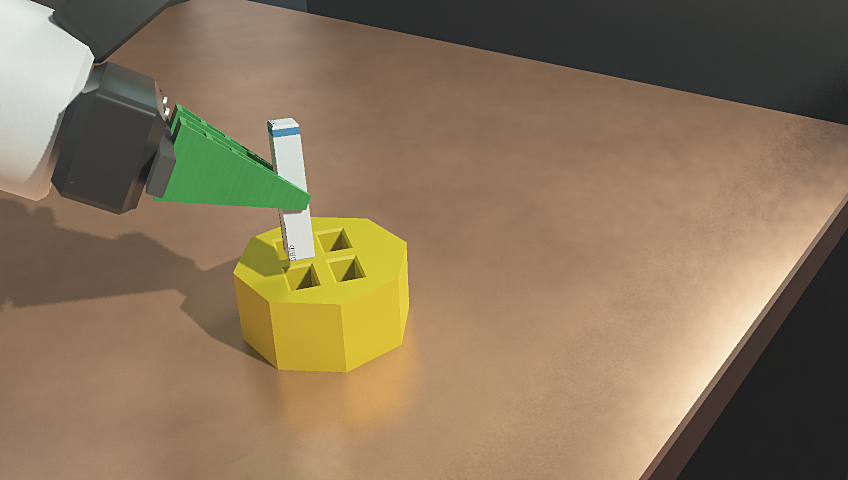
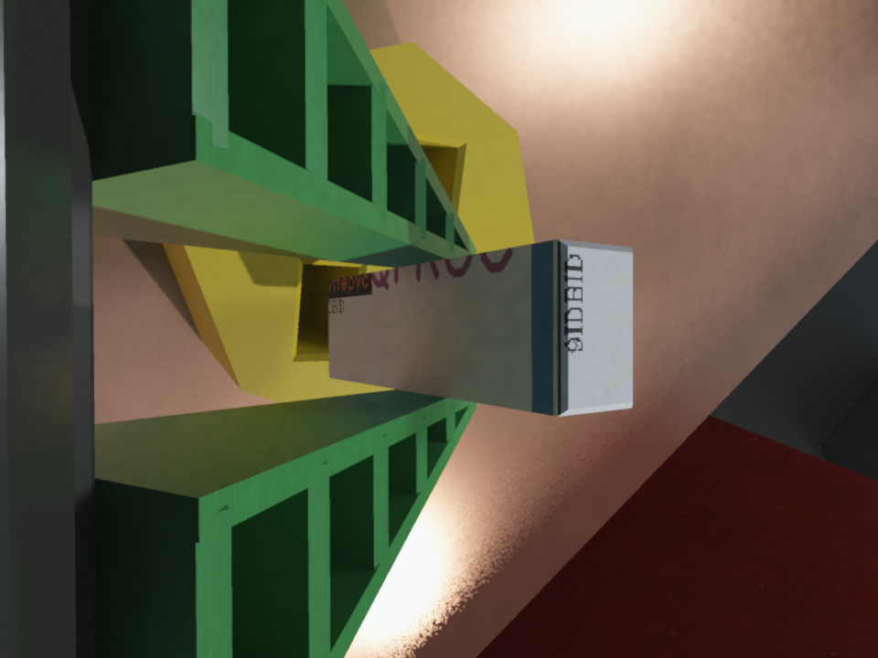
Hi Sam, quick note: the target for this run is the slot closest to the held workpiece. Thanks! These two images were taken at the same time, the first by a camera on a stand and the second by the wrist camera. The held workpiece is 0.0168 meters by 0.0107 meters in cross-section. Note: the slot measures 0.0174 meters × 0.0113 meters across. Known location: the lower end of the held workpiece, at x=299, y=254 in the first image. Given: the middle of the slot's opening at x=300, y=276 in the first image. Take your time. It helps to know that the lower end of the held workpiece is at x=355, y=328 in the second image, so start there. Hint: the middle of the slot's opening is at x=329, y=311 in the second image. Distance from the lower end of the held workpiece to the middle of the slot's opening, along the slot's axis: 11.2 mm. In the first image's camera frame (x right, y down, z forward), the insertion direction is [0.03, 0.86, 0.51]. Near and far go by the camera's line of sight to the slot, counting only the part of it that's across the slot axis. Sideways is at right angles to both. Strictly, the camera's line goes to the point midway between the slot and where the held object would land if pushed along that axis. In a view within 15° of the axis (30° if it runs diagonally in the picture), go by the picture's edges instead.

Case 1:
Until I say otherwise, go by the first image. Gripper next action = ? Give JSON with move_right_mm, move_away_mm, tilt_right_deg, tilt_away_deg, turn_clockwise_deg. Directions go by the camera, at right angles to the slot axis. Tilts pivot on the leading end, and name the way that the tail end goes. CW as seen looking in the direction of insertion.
{"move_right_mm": -0.5, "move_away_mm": 0.7, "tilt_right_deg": 1, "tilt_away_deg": -13, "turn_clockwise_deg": 0}

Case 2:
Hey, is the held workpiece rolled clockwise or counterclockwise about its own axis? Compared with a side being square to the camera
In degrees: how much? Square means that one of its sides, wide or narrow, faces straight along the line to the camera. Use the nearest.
Counterclockwise, 7°
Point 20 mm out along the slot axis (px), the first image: x=296, y=235
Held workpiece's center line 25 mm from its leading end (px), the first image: x=292, y=196
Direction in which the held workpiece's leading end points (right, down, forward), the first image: [0.08, 0.95, 0.29]
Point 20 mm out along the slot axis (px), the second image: x=375, y=336
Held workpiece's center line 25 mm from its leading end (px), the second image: x=431, y=328
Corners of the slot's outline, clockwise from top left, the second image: x=305, y=264, x=361, y=267, x=352, y=354, x=297, y=356
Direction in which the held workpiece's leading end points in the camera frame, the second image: [-0.55, -0.01, 0.84]
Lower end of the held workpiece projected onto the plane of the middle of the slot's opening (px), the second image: x=331, y=315
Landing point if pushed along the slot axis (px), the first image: x=301, y=277
